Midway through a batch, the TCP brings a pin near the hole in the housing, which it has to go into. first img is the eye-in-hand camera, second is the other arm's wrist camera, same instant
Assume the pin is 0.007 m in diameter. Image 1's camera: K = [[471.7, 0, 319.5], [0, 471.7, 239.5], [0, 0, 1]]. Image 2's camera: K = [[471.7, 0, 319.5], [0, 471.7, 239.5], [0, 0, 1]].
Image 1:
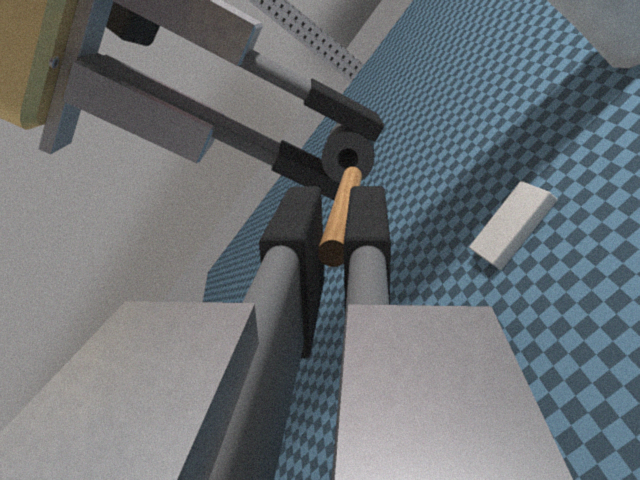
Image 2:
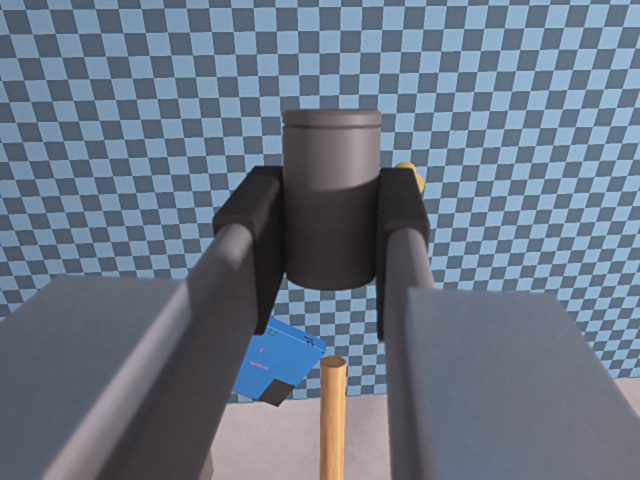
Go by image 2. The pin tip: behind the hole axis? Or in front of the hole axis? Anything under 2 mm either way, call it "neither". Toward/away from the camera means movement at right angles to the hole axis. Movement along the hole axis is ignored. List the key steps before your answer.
Image 2: tip at (333, 361), hole at (330, 273)
Image 1: tip at (352, 176), hole at (347, 158)
Let g be the gap along the axis, d the offset away from image 2's camera, and s the offset to the right in image 2
s ≈ 1.1 mm
In image 2 it looks 24.5 mm out along the axis: 0.93 g - 0.36 d = 24.5
In image 1 it looks 2.9 mm across the axis (right is positive): 0.92 d + 0.38 s = 2.9
Solving: g = 27.4 mm, d = 2.7 mm
Answer: Behind
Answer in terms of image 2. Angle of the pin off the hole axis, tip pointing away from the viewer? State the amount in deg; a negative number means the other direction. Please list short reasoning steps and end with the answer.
Tip at (333, 361)
30 mm back along its center line: (331, 452)
If it were straight, that would be at (332, 450)
The difference has a component of 2.4 px toward the viewer
At about 2.43 px/mm, that's 2.4 / 2.43 = 1.0 mm
Its rear end leans asin(1.0 / 30) = 2° that way, so its tip points away from the viewer
Answer: 2
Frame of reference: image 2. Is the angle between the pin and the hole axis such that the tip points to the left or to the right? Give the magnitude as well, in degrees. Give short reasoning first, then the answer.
Tip at (333, 361)
30 mm back along its center line: (331, 452)
If it were straight, that would be at (332, 450)
The difference has a component of 0.7 px to the left
At about 3.37 px/mm, that's 0.7 / 3.37 = 0.2 mm
Its rear end leans asin(0.2 / 30) = 0° that way
Answer: 0 degrees
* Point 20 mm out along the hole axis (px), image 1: (345, 169)
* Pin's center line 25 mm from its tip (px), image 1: (347, 194)
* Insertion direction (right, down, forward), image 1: [0.09, -0.38, 0.92]
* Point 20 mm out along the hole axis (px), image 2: (329, 343)
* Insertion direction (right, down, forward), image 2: [0.00, -0.96, -0.29]
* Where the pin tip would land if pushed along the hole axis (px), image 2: (334, 269)
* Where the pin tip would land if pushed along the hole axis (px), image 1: (354, 160)
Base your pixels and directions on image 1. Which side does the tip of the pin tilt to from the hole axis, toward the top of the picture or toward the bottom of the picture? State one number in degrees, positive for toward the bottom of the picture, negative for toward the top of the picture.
1
